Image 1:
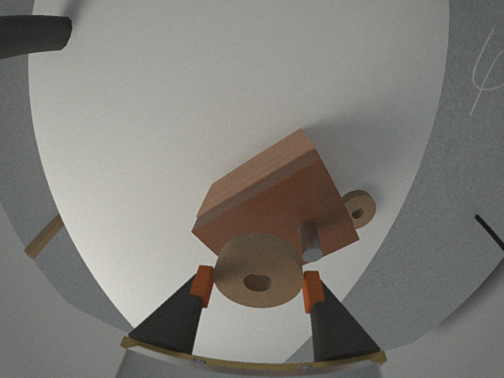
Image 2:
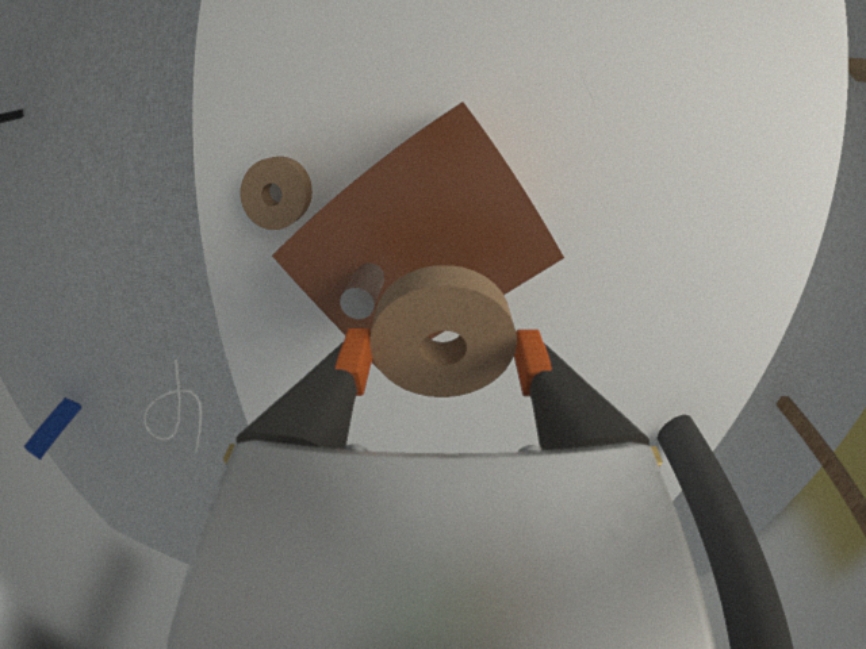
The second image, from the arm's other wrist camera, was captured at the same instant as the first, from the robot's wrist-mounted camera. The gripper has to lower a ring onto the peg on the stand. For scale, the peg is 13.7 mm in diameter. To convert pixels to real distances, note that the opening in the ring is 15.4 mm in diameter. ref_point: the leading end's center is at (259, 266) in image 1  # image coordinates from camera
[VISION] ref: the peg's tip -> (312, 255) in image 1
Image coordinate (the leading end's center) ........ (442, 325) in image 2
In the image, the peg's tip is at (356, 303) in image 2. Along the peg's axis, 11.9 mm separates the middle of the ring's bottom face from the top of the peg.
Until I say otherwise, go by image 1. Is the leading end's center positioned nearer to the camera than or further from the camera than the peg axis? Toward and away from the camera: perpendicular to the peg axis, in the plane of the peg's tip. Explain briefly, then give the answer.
Image 1: leading end at (259, 266), peg at (312, 255)
Image 2: leading end at (442, 325), peg at (356, 303)
Let g be the gap along the axis, d the offset away from image 1's camera, and s the offset to the right in image 1
s ≈ -32.6 mm
In image 1 it looks 0.6 mm out along the axis: 0.76 g + 0.64 d + 0.1 s = 0.6
In image 2 it looks -6.1 mm out along the axis: 0.5 g - 0.68 d + 0.54 s = -6.1
Solving: g = 11.9 mm, d = -8.1 mm
Final answer: nearer
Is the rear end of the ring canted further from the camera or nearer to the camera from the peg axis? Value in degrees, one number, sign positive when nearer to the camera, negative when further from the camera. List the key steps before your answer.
Leading end at (259, 266)
10 mm back along its center line: (258, 279)
If it were straight, that would be at (258, 280)
The difference has a component of 1.4 px nearer to the camera
At about 1.06 px/mm, that's 1.4 / 1.06 = 1.3 mm
Its rear end leans asin(1.3 / 10) = 7° that way, so its leading end points further from the camera
Final answer: 7
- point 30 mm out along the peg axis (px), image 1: (319, 295)
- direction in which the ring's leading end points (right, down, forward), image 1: [0.08, -0.39, 0.92]
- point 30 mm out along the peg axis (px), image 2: (337, 346)
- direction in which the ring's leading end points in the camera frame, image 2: [-0.02, -0.61, 0.79]
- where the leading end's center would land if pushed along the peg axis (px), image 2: (442, 309)
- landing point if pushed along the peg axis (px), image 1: (260, 251)
